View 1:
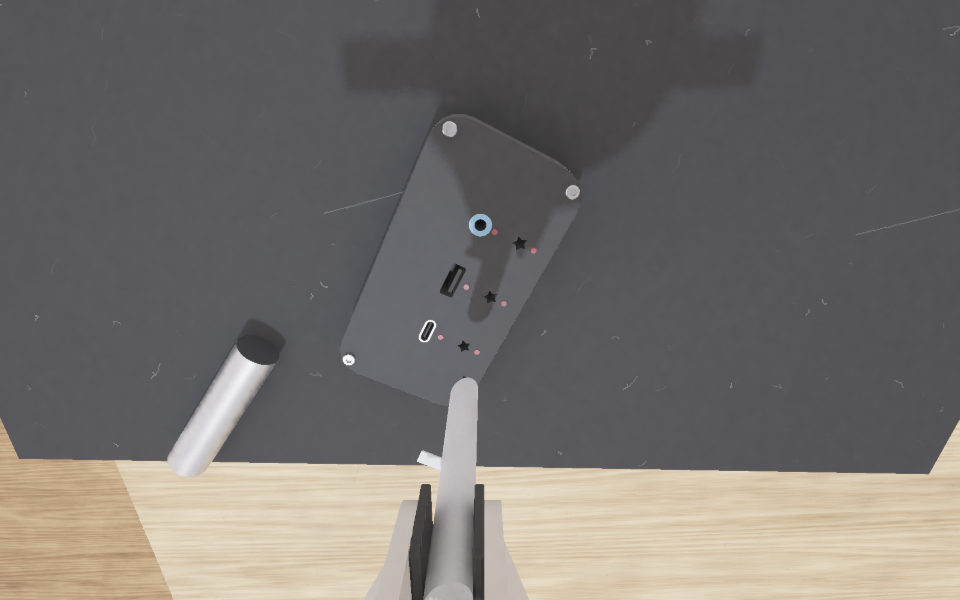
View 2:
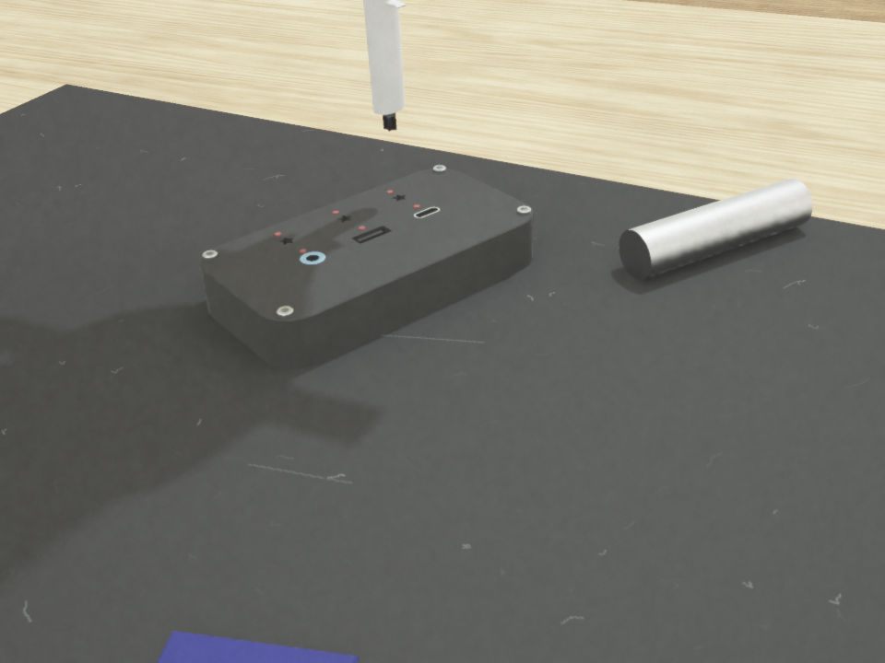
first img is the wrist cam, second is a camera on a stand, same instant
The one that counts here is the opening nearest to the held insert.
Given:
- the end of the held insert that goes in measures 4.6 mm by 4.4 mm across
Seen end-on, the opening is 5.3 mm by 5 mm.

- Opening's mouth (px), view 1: [464, 346]
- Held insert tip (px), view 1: [465, 381]
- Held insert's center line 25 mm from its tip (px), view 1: [461, 425]
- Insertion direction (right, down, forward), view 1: [-0.03, -0.42, 0.91]
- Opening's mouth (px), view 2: [399, 197]
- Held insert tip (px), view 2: [390, 128]
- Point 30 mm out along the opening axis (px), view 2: [393, 115]
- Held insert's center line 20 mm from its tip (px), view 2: [386, 71]
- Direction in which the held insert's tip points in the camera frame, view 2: [0.04, 0.79, 0.61]
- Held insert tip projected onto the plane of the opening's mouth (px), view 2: [395, 199]
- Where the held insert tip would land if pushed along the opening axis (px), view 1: [465, 342]

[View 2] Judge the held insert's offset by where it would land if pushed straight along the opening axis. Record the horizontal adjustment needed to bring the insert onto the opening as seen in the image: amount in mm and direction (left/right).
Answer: 1.3 mm right

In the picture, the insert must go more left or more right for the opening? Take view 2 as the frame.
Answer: More right

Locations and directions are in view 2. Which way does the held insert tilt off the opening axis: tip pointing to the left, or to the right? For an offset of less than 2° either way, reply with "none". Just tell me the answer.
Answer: none

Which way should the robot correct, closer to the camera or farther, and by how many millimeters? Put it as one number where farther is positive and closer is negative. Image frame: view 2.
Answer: +1.0 mm

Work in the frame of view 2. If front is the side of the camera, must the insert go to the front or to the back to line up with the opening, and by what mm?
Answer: To the back, 1.0 mm.

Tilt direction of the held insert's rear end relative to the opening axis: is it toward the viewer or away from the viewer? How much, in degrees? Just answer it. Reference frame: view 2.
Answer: Toward, 4°

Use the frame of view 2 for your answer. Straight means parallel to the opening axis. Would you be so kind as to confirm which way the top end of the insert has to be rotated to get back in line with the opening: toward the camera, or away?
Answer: Away

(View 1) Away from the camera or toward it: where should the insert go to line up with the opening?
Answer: Away from it

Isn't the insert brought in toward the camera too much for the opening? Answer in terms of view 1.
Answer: Yes

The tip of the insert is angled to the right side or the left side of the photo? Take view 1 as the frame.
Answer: It is angled to the right side.

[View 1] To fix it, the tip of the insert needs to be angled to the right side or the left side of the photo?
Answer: It needs to be angled to the left side.
